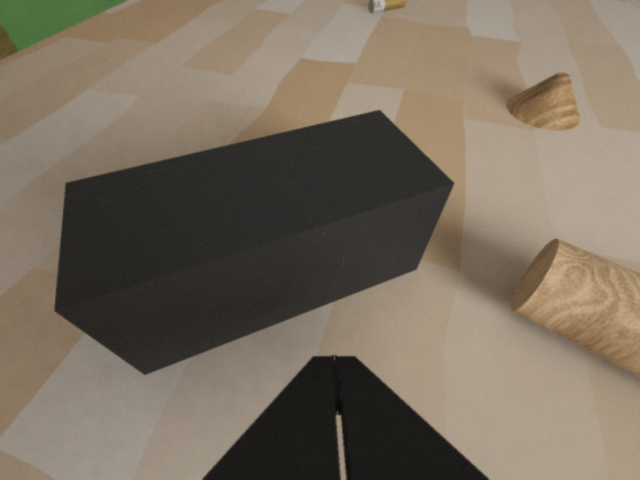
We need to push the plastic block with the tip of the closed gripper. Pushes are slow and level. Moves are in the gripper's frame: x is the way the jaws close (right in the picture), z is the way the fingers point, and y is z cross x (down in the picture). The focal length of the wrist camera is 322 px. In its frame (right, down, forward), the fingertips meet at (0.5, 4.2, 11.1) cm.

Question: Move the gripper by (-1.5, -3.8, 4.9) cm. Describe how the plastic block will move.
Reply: It slides, and turns counterclockwise by about 15° (seen from above).
